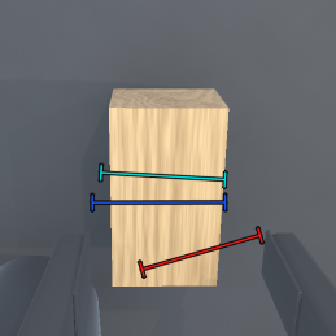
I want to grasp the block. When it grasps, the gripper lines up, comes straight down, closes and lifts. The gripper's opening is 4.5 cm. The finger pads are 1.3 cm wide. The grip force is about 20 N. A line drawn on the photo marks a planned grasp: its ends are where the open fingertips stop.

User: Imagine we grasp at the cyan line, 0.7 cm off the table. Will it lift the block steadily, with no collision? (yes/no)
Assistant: yes
